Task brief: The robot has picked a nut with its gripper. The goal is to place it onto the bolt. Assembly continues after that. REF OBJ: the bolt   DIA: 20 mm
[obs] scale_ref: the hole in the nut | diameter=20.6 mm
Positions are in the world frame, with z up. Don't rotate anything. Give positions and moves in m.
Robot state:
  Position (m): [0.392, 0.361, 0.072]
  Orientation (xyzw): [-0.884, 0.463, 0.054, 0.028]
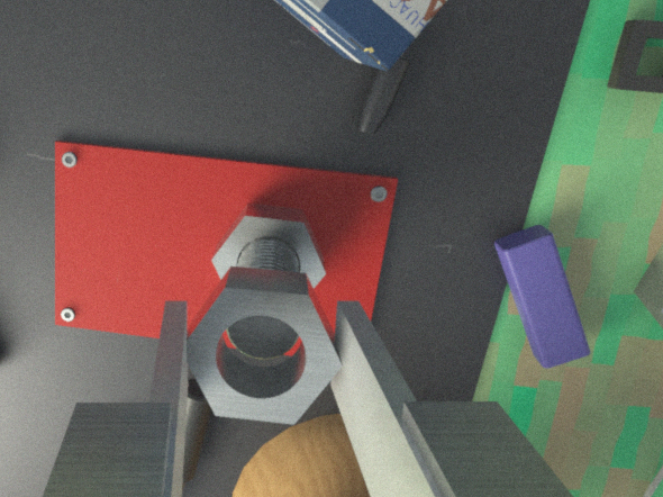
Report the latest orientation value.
[-0.884, 0.463, 0.054, 0.028]
